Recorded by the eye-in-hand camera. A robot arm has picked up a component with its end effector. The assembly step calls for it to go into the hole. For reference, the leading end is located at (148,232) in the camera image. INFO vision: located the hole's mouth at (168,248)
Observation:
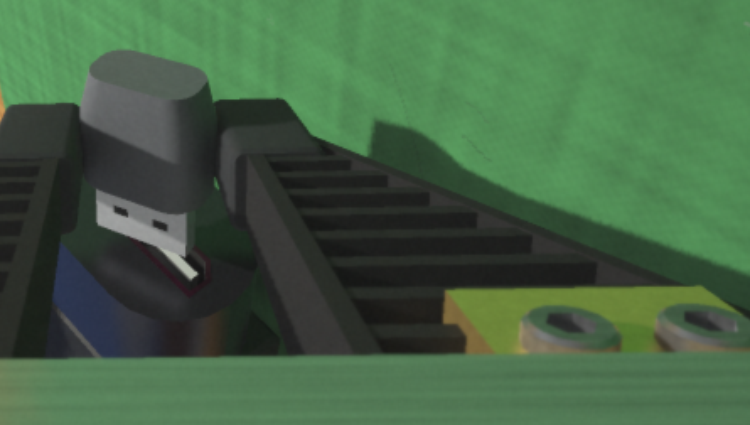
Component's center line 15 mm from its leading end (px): (147,146)
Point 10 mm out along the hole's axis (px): (170,206)
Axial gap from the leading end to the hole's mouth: 4.4 mm
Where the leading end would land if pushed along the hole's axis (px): (147,250)
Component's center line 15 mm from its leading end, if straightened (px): (148,165)

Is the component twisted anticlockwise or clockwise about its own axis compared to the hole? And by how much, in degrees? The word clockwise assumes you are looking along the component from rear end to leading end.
Anticlockwise, 21.0°

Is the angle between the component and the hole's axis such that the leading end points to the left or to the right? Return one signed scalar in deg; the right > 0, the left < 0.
0.7

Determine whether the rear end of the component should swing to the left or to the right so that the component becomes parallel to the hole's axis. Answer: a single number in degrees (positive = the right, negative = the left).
0.7

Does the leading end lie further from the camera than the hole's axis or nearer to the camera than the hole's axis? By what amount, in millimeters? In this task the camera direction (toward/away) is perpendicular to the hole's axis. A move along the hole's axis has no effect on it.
Nearer, 0.5 mm

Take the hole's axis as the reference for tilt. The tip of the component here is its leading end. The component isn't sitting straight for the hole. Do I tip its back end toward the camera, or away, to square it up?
Toward
